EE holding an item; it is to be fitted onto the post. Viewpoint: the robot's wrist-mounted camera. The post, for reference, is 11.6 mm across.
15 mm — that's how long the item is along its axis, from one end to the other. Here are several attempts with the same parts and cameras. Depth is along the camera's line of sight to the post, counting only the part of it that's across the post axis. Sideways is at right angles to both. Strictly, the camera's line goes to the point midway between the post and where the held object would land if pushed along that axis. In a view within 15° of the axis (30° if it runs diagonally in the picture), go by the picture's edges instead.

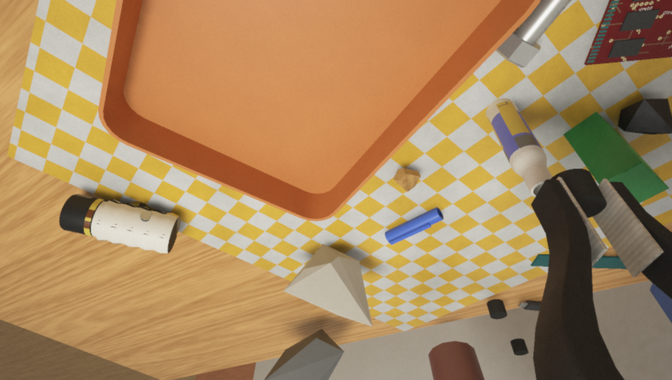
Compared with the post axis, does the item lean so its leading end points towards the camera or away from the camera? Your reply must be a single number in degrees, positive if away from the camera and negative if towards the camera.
-5.1

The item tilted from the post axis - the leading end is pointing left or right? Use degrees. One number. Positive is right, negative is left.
4.4

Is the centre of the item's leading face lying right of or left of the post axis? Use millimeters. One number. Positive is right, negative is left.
10

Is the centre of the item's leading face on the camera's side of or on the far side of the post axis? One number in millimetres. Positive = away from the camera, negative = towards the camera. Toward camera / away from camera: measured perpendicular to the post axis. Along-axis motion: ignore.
-11
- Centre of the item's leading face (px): (568, 181)
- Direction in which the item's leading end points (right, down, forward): [0.04, -0.79, 0.61]
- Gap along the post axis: 10 mm

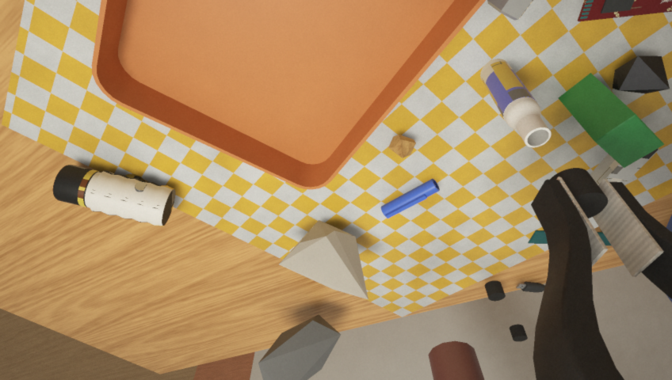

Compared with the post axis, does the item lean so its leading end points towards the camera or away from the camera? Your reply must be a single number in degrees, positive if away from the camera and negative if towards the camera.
-1.5

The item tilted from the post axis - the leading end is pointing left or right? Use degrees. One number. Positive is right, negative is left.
-0.2

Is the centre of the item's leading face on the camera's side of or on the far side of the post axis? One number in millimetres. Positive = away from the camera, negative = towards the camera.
6
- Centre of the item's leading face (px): (566, 182)
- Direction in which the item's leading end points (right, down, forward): [0.02, -0.71, 0.70]
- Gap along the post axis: 27 mm

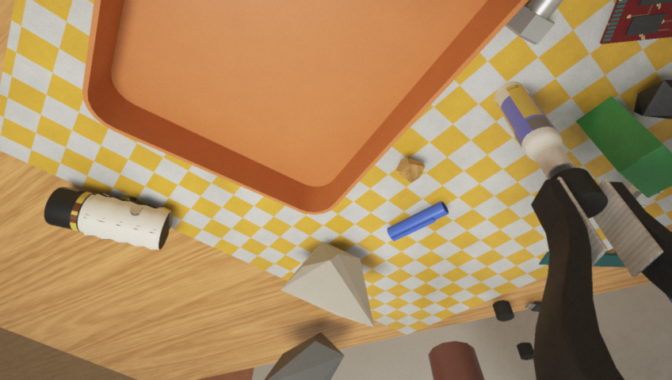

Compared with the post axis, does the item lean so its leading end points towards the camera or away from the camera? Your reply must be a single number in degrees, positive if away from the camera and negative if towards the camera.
0.0

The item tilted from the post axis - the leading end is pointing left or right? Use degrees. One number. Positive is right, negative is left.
0.0

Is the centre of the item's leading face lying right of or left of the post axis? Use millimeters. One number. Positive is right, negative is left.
0

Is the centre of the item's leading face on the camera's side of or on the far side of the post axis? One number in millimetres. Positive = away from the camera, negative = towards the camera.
0
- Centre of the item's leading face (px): (567, 182)
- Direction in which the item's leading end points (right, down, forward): [0.04, -0.70, 0.71]
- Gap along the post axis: 6 mm

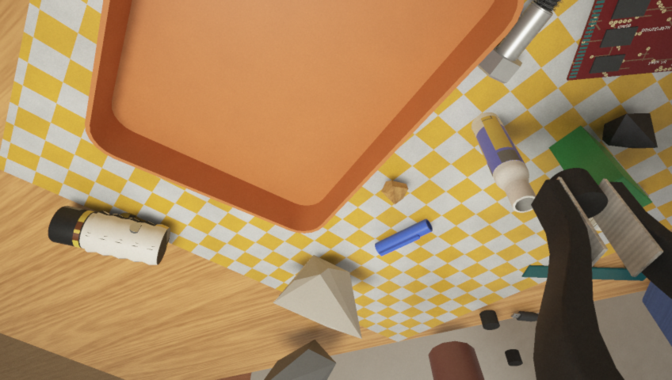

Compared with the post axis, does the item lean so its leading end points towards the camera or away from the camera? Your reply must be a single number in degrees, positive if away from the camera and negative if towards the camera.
0.0

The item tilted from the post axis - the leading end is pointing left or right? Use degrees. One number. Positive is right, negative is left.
-0.1

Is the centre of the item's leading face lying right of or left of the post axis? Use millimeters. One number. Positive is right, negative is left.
19

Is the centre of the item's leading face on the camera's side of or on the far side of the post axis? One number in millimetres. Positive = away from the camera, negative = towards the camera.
-10
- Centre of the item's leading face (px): (567, 182)
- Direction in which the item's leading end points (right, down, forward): [0.03, -0.70, 0.71]
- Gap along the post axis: 6 mm
